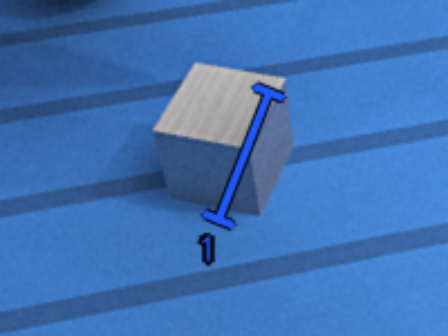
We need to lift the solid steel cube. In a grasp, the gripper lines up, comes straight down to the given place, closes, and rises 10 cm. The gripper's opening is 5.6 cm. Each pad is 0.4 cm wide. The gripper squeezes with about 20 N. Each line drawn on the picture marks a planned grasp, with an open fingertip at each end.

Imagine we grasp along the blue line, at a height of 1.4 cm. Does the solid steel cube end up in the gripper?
Yes
